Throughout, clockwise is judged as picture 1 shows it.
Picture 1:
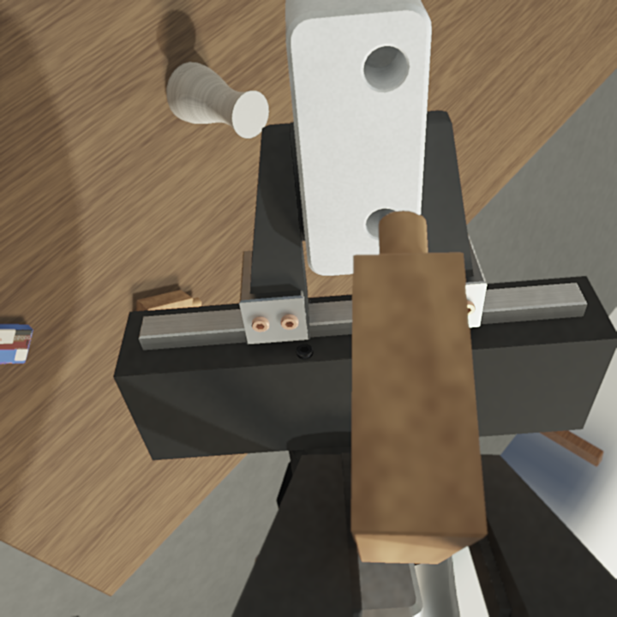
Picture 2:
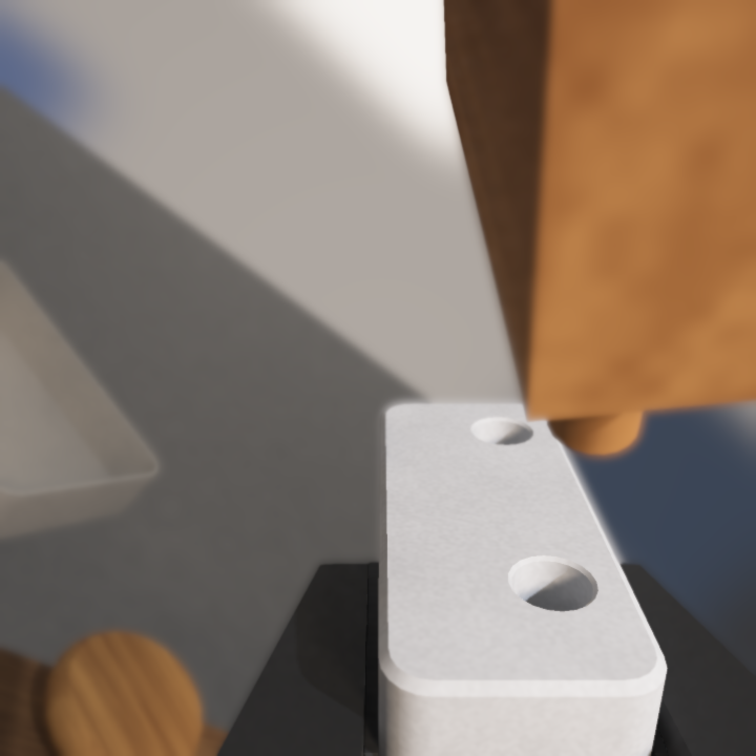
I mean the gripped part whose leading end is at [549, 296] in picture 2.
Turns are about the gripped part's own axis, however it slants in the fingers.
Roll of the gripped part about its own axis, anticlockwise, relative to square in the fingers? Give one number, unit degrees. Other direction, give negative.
4
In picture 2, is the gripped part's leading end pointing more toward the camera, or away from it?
away
